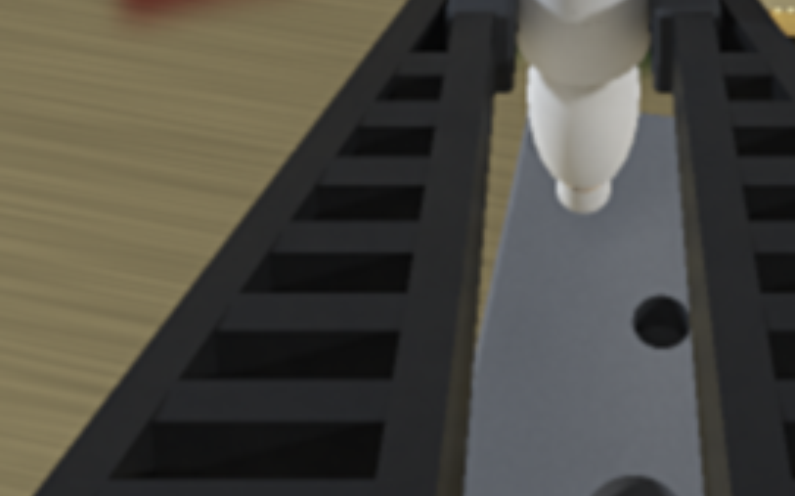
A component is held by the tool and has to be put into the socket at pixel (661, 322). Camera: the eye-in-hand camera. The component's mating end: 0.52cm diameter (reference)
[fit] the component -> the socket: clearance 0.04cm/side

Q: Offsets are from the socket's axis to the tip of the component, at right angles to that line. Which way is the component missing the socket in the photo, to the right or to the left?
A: It's missing it to the left.
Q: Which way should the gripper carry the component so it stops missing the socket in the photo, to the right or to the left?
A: It should carry it to the right.
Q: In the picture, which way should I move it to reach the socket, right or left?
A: right
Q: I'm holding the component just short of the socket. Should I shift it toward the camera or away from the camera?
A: I should shift it toward the camera.
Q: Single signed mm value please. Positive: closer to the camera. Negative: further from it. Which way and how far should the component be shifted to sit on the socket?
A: 7.1
